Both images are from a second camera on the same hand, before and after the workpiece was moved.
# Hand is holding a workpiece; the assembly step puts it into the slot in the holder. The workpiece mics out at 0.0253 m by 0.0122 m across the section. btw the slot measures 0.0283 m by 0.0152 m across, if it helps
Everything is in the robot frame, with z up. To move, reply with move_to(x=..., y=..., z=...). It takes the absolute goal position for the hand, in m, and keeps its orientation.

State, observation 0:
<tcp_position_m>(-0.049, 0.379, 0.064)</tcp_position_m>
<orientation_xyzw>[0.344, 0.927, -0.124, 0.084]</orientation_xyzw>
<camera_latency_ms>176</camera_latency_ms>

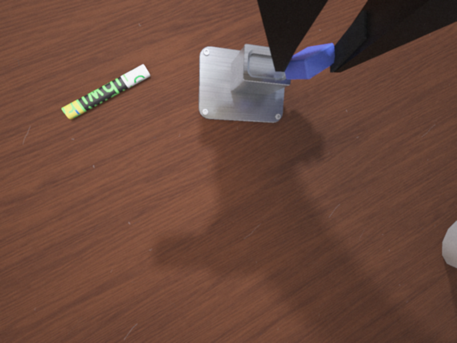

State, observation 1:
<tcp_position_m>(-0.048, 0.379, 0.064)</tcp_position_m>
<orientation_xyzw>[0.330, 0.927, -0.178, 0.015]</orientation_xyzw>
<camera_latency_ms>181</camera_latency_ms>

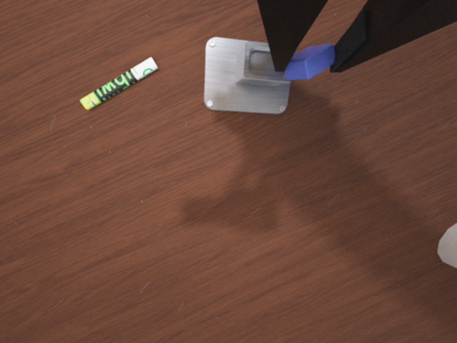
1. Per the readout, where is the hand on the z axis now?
0.064
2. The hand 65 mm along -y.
move_to(x=-0.048, y=0.314, z=0.064)
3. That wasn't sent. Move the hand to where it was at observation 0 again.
move_to(x=-0.049, y=0.379, z=0.064)
